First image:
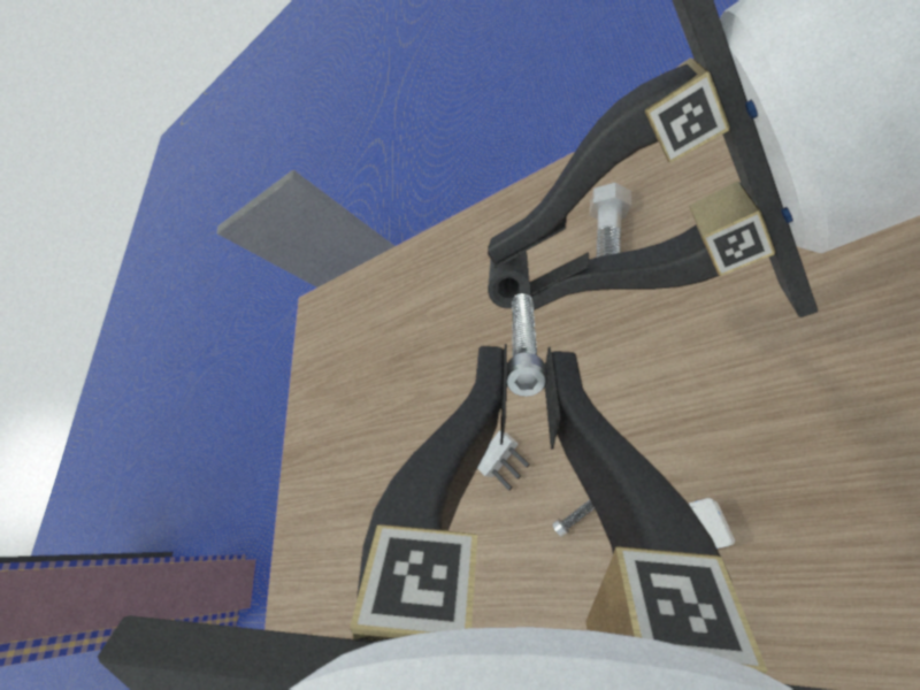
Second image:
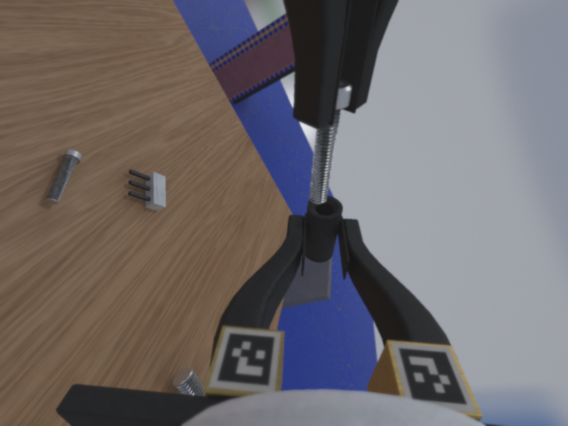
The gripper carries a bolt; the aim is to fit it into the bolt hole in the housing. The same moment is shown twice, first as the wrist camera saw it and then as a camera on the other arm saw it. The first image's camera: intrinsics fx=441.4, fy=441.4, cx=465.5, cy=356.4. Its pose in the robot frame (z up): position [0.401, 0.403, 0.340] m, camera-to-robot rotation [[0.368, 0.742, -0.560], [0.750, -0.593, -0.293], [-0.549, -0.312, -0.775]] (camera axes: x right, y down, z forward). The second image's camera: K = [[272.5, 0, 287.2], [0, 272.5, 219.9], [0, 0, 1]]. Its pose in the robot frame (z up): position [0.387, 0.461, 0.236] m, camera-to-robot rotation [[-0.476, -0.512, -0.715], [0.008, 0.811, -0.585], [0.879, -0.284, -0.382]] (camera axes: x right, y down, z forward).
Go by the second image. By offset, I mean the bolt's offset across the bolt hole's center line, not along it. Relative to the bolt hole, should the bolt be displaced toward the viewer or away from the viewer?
Away from the viewer
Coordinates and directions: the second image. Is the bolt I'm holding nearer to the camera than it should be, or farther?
It's nearer than it should be.
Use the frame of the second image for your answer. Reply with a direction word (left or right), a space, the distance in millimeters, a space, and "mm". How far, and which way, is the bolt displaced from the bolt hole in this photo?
left 4 mm
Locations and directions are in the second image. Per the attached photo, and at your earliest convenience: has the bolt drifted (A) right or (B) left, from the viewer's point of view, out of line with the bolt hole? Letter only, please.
B
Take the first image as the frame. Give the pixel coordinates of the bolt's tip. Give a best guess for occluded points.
(522, 302)
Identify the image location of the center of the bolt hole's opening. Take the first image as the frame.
(508, 290)
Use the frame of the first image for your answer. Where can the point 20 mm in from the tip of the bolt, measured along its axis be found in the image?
(523, 330)
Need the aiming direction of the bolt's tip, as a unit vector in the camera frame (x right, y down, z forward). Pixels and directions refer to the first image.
[0.08, -0.58, 0.81]
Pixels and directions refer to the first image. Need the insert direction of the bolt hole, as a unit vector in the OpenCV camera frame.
[0.08, -0.58, 0.81]
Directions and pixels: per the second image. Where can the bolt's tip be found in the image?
(317, 198)
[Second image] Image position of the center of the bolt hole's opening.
(325, 206)
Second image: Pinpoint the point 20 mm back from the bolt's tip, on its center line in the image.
(322, 159)
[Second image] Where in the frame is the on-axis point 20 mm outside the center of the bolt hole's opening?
(330, 170)
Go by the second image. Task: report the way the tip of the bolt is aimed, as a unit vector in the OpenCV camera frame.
[-0.02, 0.71, 0.70]
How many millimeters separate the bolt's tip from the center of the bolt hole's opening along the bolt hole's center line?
7 mm
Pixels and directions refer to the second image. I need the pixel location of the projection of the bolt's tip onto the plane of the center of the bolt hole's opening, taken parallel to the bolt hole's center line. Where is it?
(316, 210)
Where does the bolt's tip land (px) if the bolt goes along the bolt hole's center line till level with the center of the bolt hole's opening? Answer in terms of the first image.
(522, 293)
